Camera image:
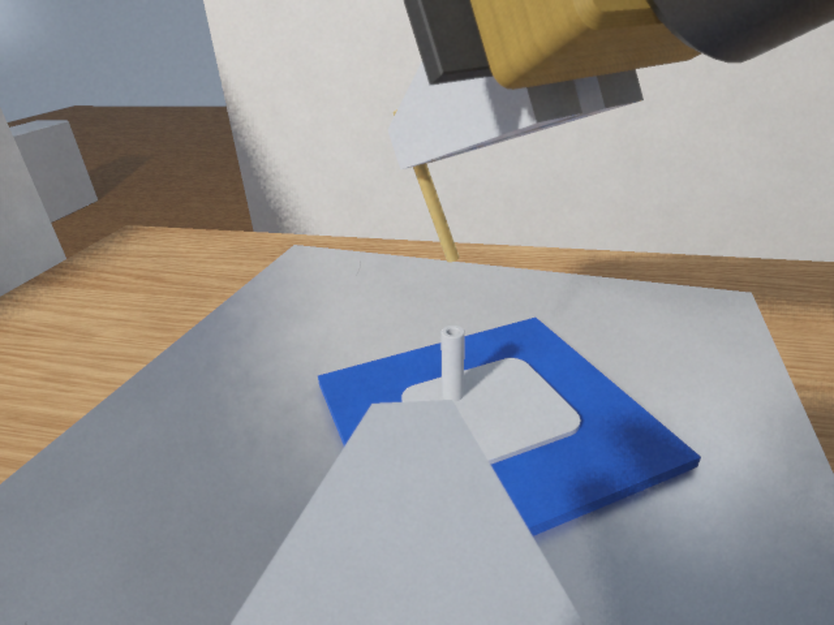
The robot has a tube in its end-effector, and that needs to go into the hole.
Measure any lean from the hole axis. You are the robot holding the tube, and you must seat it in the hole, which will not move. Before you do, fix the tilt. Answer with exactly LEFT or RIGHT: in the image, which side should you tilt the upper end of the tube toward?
RIGHT
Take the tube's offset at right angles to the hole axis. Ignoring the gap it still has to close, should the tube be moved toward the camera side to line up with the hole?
Yes
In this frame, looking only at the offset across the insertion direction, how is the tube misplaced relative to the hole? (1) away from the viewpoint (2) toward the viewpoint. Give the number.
1
